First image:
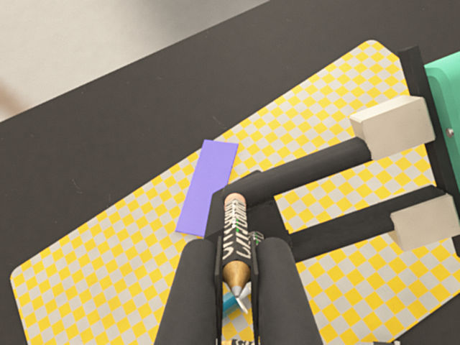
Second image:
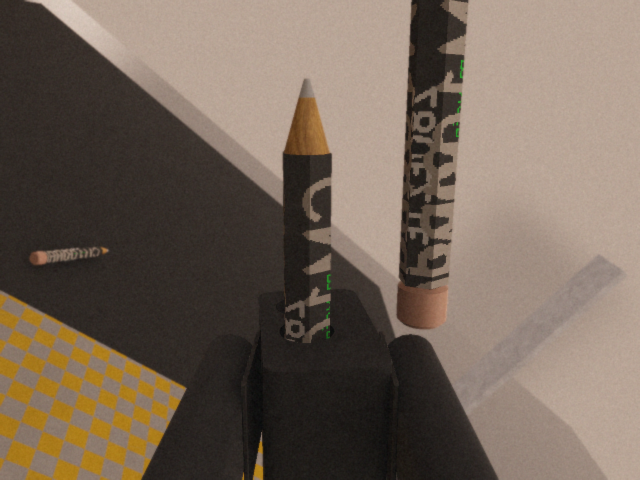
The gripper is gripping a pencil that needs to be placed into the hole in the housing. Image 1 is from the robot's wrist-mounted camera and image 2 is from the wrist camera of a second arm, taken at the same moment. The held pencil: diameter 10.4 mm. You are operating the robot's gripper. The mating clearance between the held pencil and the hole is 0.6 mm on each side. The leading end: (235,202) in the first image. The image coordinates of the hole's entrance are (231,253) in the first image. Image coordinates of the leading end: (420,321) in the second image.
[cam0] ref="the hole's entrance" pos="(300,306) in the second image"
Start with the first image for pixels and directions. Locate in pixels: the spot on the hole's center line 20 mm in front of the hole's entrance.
(231,271)
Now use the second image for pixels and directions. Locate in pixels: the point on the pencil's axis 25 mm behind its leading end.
(427,205)
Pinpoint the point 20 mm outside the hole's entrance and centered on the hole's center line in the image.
(300,223)
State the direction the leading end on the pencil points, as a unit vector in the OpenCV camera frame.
[-0.01, 0.97, 0.26]
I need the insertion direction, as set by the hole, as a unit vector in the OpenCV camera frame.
[-0.01, 0.97, 0.26]
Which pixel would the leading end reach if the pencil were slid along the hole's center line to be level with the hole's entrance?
(420,328)
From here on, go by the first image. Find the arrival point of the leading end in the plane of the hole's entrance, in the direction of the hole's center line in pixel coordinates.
(235,201)
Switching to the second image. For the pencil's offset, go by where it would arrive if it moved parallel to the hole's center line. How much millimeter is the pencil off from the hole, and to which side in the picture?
26.8 mm to the right
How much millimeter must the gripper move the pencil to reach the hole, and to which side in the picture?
26.8 mm to the left
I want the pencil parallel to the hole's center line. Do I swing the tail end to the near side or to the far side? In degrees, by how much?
0°
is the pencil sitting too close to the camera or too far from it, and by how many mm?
too close to the camera, 10.2 mm
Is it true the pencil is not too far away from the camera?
Yes
